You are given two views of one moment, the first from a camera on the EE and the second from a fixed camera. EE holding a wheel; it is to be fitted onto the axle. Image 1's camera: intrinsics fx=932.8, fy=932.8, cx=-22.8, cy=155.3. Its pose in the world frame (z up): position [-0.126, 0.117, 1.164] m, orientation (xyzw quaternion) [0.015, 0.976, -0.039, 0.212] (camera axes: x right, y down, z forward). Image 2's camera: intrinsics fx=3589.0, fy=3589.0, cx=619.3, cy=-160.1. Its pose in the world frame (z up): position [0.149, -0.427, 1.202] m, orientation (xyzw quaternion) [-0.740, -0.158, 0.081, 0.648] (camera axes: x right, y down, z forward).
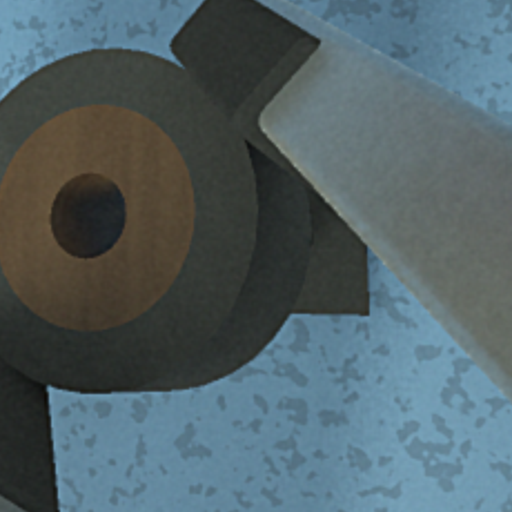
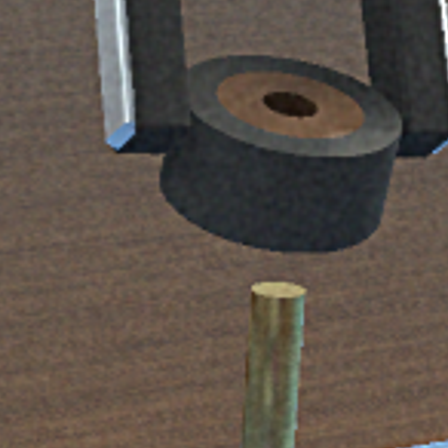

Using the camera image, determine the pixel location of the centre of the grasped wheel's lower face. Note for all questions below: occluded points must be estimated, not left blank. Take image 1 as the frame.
(159, 235)

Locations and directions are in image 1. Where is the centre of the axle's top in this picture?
(172, 247)

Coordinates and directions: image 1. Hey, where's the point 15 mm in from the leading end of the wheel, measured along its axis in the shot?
(102, 219)

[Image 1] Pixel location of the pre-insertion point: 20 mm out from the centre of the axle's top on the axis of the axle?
(135, 250)

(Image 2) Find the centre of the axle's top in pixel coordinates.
(278, 289)

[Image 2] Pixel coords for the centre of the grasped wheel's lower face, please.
(269, 201)

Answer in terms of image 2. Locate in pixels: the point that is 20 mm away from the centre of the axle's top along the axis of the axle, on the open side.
(286, 176)

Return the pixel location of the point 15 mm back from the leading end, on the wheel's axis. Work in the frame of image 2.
(286, 122)

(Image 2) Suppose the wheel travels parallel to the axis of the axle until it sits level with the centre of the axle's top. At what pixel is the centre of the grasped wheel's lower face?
(263, 290)

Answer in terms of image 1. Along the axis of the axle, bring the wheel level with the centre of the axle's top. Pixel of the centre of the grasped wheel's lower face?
(185, 234)

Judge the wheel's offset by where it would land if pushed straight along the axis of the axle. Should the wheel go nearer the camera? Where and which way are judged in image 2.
No

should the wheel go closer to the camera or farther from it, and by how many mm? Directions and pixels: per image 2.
farther from the camera, 0.9 mm

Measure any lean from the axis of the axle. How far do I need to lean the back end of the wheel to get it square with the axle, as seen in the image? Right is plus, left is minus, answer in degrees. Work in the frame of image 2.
-7°

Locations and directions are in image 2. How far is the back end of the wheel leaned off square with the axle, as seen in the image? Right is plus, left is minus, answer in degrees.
7°

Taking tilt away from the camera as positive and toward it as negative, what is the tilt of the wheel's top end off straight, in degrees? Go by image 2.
-11°

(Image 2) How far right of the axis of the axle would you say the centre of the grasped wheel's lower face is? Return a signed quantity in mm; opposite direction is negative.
-2.6
